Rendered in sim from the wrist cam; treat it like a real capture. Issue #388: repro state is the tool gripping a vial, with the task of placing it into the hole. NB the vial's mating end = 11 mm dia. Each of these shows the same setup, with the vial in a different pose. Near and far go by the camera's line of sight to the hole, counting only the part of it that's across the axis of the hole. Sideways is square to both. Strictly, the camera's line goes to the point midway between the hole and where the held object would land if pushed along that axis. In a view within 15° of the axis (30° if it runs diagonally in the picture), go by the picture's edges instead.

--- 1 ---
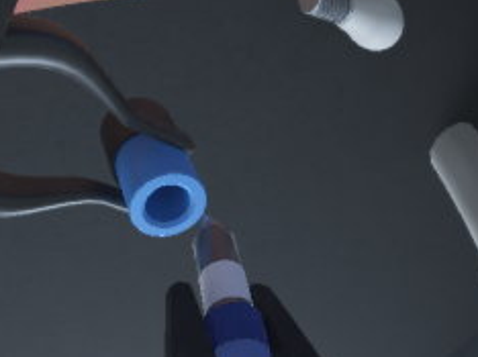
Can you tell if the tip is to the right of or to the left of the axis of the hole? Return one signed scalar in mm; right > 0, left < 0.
8.6
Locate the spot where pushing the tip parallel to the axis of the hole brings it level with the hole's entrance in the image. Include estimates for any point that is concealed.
(199, 200)

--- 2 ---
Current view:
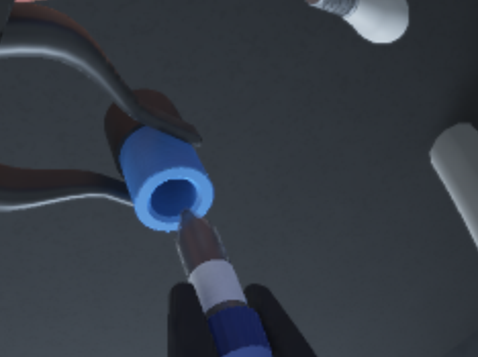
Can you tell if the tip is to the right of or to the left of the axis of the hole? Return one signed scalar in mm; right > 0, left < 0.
1.6
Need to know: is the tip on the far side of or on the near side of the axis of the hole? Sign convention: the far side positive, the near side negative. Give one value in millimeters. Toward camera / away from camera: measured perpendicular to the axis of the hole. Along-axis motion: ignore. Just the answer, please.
0.0
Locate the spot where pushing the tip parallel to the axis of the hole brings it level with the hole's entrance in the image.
(180, 198)

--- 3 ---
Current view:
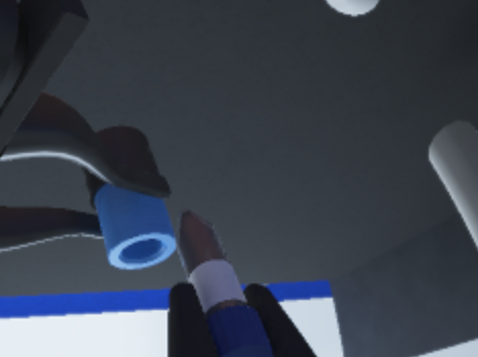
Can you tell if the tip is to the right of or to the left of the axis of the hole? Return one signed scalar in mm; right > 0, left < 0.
15.1
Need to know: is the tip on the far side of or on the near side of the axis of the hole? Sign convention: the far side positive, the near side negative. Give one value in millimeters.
-26.0
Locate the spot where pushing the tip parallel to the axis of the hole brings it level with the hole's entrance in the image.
(179, 195)

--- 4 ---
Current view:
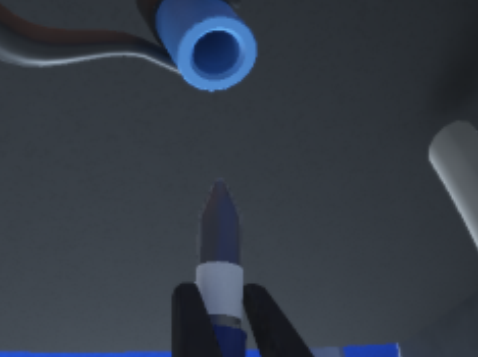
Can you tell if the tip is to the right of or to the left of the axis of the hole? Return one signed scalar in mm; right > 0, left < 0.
-15.7
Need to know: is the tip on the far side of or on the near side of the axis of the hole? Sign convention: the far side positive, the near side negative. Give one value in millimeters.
15.0
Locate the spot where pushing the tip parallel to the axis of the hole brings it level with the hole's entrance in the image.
(192, 120)

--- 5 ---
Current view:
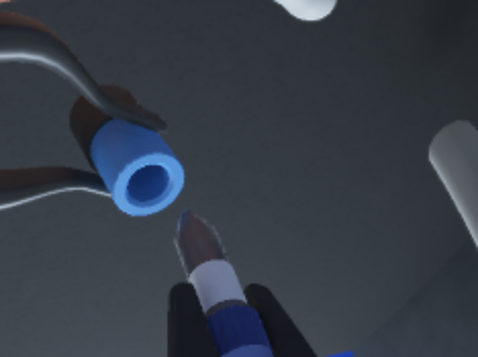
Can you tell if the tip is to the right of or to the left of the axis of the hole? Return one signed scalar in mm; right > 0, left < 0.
4.3
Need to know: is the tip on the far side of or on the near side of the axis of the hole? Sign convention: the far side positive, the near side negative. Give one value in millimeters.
-1.3
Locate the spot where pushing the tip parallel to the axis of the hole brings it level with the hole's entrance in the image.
(160, 175)

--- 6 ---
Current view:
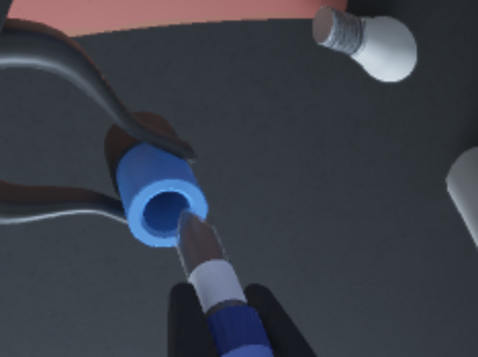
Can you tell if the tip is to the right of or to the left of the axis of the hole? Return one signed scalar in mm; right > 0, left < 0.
4.5
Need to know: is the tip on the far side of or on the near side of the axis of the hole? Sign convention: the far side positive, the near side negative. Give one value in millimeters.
-1.1
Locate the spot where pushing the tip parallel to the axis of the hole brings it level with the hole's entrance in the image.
(182, 205)

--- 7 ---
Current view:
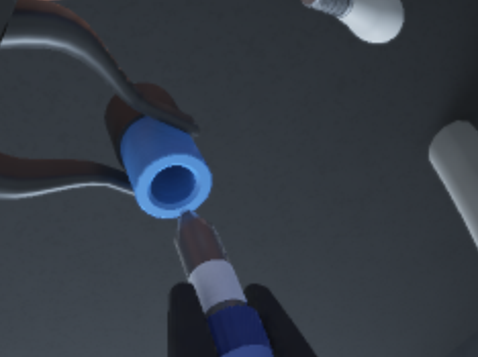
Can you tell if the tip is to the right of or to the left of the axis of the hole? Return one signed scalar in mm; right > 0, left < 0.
0.0
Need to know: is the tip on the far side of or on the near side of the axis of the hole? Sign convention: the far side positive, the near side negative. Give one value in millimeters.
0.0
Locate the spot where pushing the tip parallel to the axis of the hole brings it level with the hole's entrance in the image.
(174, 187)

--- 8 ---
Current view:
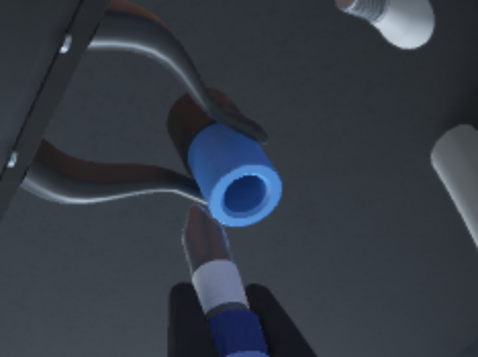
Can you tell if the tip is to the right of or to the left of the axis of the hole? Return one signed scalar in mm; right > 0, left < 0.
-14.4
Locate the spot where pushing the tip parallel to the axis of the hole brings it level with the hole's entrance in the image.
(188, 193)
